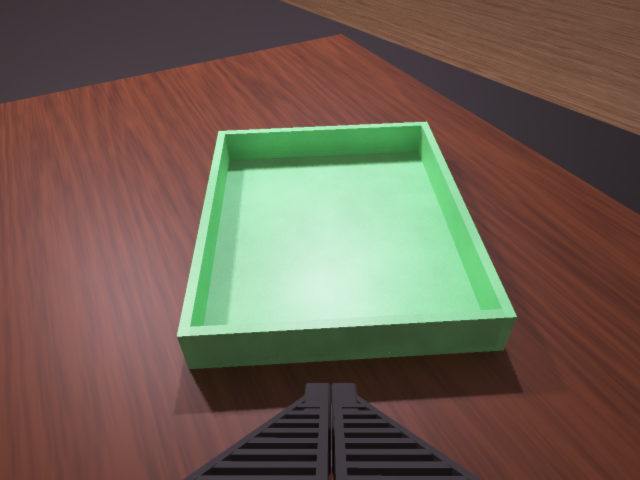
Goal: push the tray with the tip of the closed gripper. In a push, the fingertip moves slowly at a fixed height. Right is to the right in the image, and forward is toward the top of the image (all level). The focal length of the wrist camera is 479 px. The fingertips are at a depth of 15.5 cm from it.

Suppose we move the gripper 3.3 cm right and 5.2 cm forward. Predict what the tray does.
It slides, and turns counterclockwise by about 15° (seen from above).
